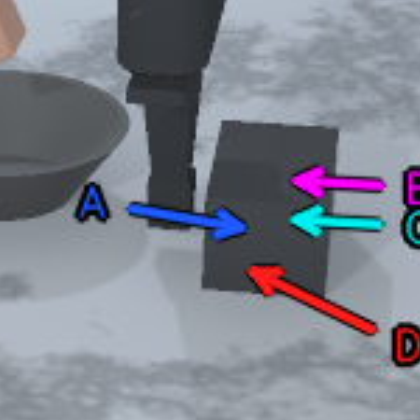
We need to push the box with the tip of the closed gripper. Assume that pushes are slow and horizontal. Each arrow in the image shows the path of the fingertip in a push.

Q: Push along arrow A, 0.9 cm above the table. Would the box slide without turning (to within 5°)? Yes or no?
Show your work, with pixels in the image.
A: The push goes from [132, 208] to [241, 227].
In the image, it goes mostly right.
The center of mass is at [271, 206]. Projected to the push's height, it's at [270, 231].
The push's line passes through the center of mass.
Pushing right, through the center of mass, slides it with almost no turn.
Answer: Yes
